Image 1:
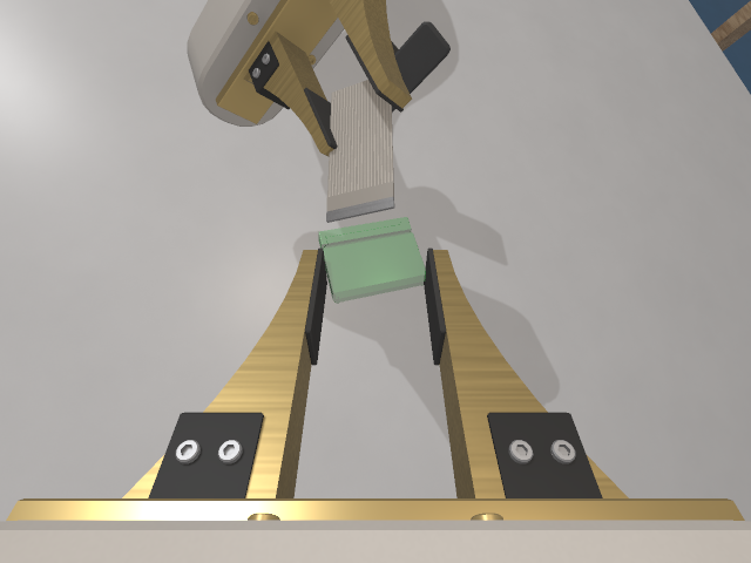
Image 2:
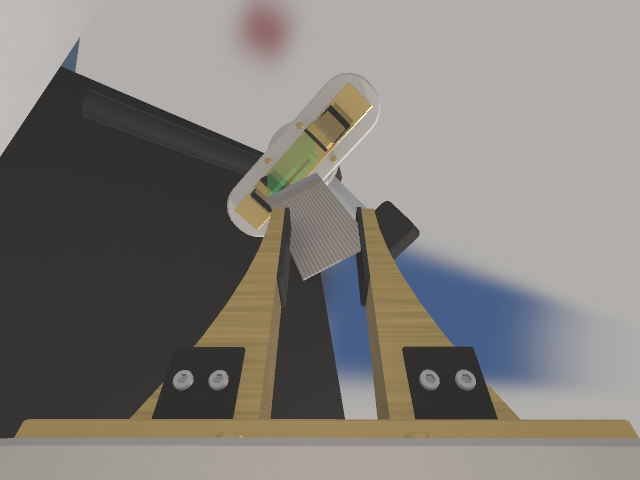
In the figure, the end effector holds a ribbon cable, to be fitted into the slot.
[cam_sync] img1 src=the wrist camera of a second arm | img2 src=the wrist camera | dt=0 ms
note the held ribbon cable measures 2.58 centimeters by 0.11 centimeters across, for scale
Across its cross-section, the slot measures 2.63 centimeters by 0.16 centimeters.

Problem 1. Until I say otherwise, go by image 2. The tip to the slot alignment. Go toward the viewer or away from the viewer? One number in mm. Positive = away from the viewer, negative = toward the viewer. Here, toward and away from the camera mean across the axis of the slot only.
0

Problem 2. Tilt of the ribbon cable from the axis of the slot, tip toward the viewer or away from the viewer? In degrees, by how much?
away, 7°

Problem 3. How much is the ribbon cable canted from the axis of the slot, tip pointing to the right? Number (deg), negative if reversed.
-13

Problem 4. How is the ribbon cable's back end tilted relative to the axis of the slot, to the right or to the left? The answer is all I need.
right

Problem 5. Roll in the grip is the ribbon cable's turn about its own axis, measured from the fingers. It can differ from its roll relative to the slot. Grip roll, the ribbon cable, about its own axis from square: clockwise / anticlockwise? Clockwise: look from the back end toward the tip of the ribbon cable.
anticlockwise

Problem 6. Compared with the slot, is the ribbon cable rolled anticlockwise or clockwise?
clockwise
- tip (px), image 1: (359, 215)
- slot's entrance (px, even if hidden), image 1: (363, 229)
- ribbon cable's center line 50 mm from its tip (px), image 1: (360, 102)
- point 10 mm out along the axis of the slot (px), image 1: (356, 205)
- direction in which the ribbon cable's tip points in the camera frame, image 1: [0.01, 0.94, -0.34]
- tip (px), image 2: (291, 185)
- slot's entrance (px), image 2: (291, 179)
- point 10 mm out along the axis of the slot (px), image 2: (292, 190)
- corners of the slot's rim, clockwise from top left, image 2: (308, 158), (310, 160), (275, 198), (273, 196)
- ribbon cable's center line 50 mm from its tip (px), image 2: (328, 245)
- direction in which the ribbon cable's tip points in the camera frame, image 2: [-0.32, -0.54, 0.78]
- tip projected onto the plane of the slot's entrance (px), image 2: (291, 179)
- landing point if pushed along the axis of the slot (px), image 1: (363, 229)
